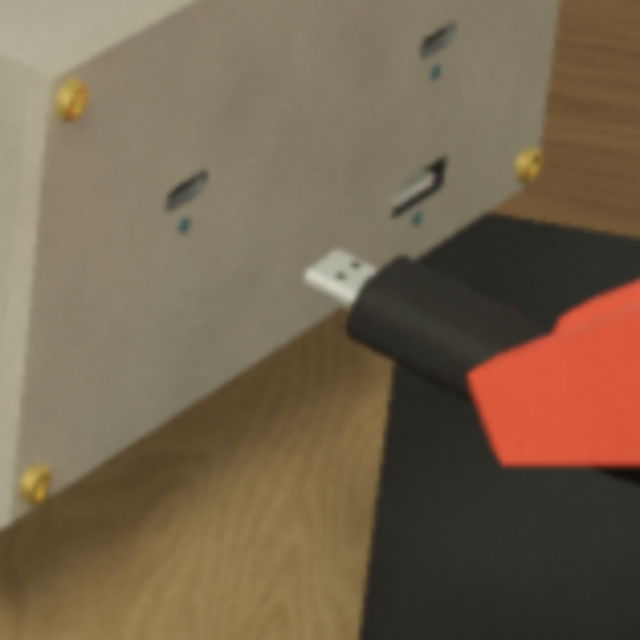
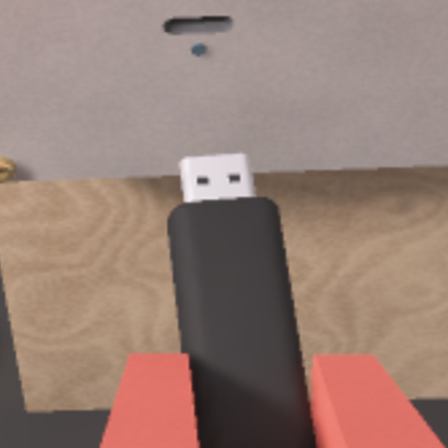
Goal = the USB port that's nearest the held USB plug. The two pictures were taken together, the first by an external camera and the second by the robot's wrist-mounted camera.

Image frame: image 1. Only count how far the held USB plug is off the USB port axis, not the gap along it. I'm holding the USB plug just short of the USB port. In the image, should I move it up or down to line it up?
up
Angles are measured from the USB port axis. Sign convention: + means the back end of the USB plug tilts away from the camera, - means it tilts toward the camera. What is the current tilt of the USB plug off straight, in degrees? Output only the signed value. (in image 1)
+8
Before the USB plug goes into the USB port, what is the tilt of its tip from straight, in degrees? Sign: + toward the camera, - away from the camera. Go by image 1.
+8°
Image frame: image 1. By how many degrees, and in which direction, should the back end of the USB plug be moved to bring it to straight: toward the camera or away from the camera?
8°, toward the camera
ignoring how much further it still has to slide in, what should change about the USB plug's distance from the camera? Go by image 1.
make it closer
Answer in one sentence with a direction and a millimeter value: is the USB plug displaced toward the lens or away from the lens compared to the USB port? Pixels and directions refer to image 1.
It is displaced 2 mm away from the lens.
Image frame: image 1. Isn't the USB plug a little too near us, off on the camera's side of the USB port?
No
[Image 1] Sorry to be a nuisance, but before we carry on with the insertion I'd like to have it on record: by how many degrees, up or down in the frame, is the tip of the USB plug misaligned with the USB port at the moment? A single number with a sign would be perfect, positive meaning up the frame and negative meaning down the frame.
+6°
